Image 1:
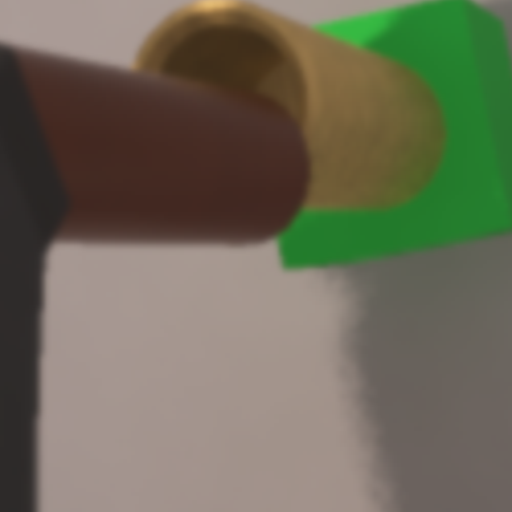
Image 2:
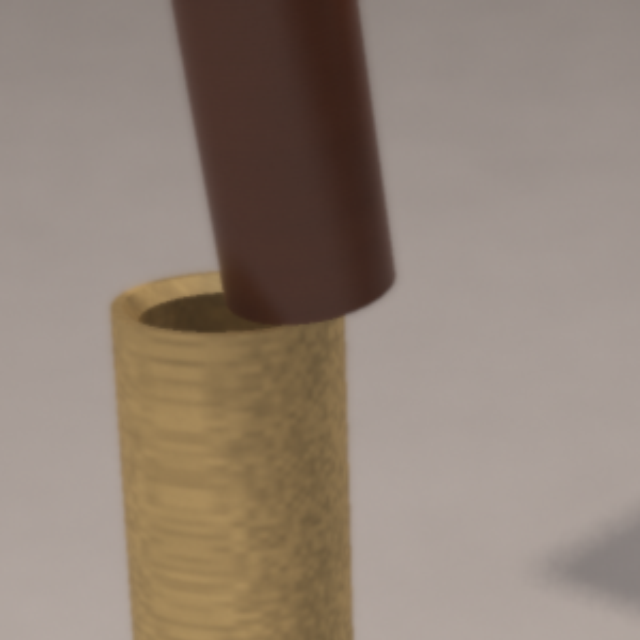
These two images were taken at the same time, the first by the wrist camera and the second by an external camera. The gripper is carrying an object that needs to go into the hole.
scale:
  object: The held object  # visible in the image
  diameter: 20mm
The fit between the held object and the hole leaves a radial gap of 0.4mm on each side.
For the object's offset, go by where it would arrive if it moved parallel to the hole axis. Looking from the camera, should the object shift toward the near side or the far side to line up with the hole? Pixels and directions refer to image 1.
Far side
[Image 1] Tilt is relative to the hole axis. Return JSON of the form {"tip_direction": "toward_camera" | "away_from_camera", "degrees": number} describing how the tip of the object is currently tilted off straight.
{"tip_direction": "toward_camera", "degrees": 11}
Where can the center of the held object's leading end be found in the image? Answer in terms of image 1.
(243, 168)
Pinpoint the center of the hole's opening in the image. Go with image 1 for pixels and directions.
(219, 100)
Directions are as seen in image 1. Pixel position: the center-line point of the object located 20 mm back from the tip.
(150, 159)
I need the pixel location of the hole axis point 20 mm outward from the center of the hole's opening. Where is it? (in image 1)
(154, 85)
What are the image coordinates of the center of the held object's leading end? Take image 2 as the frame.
(310, 285)
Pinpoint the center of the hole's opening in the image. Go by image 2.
(227, 301)
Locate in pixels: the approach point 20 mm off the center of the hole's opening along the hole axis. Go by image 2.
(219, 128)
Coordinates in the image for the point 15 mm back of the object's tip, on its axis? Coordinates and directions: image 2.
(290, 163)
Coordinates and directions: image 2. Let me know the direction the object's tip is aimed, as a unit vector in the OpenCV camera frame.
[0.15, 0.83, 0.54]
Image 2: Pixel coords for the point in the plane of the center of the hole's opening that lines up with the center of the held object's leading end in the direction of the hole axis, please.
(310, 303)
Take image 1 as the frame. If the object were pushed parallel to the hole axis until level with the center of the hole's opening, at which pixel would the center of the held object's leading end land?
(249, 169)
